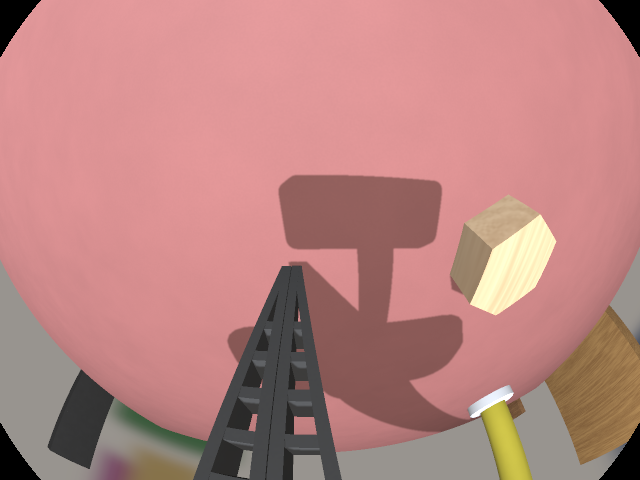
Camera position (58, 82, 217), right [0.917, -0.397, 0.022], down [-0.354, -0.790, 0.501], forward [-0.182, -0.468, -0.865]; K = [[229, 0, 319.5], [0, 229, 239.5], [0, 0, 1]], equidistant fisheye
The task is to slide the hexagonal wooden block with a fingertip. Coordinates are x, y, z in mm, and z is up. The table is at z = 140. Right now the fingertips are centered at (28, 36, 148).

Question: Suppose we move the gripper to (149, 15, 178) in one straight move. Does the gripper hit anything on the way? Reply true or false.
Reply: false

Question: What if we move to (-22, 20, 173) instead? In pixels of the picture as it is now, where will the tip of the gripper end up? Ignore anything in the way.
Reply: (206, 365)
